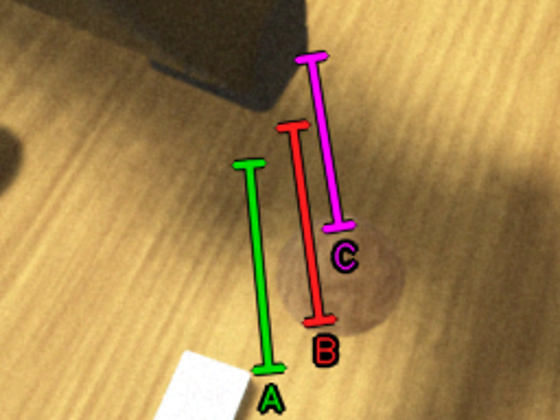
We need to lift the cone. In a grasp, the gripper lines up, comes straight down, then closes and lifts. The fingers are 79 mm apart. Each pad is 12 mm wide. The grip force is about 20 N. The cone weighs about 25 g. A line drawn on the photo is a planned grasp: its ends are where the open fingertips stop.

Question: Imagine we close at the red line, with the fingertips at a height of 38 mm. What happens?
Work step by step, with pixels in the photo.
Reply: Open fingertips: (292, 126) and (319, 321)
Way in: clear.
The fingers overlap it by 5 mm from their tips.
They only catch its edge, so the first finger pushes it aside.
Answer: A finger catches its edge, and pushes it aside.
